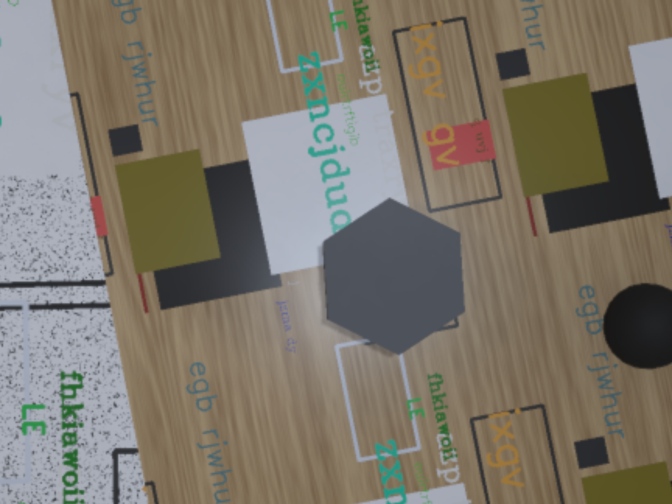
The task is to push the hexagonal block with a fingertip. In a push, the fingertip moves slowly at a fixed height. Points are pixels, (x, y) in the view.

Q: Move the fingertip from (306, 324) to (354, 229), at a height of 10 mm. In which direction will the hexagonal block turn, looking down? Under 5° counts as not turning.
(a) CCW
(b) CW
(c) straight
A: b
